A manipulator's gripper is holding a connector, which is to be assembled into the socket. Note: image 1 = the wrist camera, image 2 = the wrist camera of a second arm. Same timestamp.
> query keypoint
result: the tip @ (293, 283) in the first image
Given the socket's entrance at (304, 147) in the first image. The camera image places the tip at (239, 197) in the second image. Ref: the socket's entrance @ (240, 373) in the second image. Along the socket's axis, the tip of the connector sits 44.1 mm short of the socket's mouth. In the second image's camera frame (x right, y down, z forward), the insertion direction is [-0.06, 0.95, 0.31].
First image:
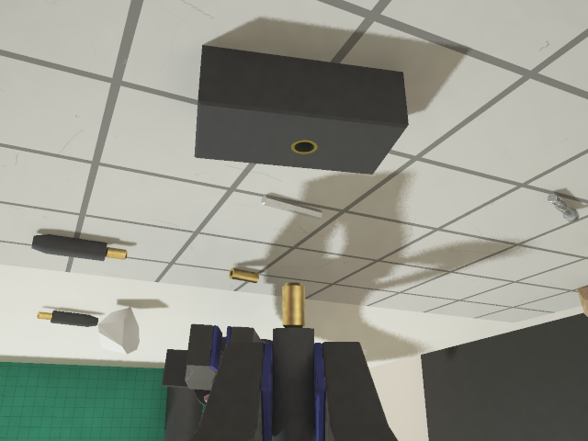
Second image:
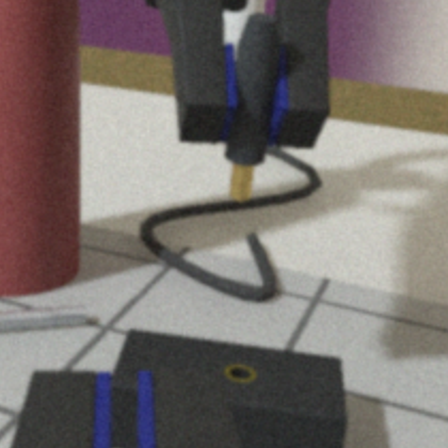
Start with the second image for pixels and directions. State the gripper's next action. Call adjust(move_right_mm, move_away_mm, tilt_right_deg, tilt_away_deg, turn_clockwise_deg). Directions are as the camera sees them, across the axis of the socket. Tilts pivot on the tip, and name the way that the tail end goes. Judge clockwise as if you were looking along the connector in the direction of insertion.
adjust(4.8, -8.0, -1, 8, 0)
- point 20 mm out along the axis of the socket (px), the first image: (305, 209)
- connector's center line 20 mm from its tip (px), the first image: (293, 367)
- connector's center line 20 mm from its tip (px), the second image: (249, 123)
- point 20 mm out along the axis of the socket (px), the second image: (248, 302)
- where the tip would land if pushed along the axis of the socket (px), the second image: (223, 355)
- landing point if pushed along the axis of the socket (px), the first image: (293, 131)
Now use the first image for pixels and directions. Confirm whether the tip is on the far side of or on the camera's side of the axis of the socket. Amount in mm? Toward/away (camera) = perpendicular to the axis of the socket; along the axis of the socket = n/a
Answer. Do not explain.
8.8 mm to the camera's side
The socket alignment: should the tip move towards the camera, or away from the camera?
away
